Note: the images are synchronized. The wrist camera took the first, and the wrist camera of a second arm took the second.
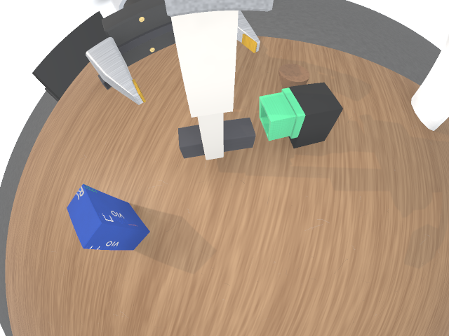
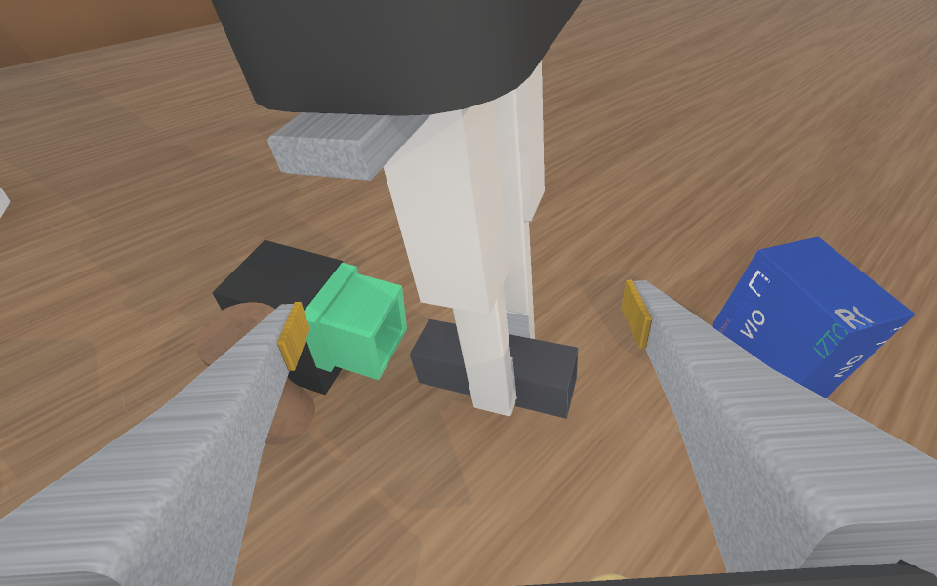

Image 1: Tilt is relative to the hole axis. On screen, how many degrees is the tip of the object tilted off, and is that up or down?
6°, down
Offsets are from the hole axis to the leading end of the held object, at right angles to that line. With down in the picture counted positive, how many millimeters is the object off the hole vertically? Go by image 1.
8.8 mm
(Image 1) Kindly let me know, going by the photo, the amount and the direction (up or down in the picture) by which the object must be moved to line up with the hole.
Up, 8.8 mm
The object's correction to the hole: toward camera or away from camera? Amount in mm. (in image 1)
Toward camera, 6.7 mm.
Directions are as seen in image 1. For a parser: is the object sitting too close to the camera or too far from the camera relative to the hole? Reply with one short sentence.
It is too far from the camera.
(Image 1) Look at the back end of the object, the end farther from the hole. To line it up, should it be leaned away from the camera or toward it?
Away
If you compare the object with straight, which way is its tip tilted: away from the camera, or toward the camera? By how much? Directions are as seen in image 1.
Away from the camera, 7 degrees
